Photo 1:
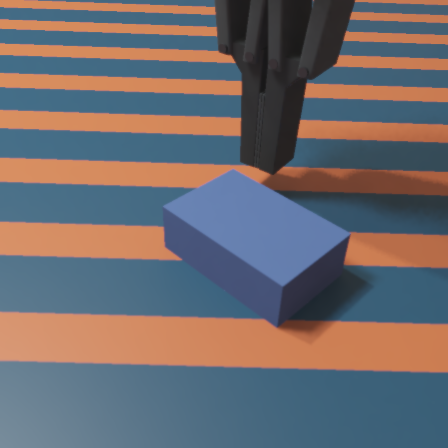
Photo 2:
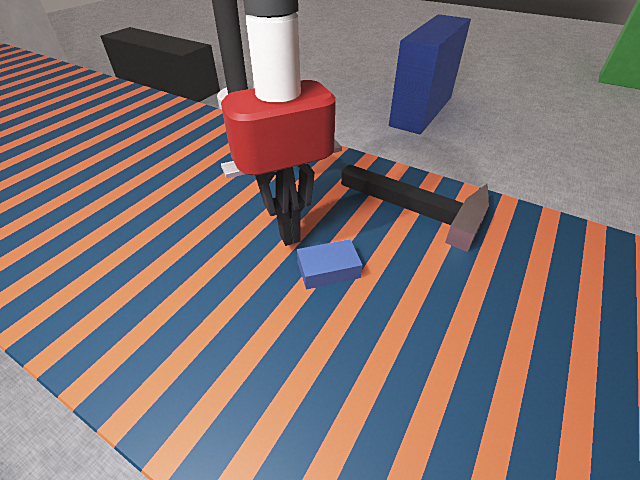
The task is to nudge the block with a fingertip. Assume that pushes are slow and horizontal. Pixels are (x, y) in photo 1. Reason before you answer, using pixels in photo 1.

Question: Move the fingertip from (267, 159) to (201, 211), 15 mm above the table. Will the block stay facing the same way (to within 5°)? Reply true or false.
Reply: Center of mass: (252, 240)
Looking along the push, its line passes 29 mm right of the center of mass.
Pushing on the right turns it counterclockwise.
Answer: false
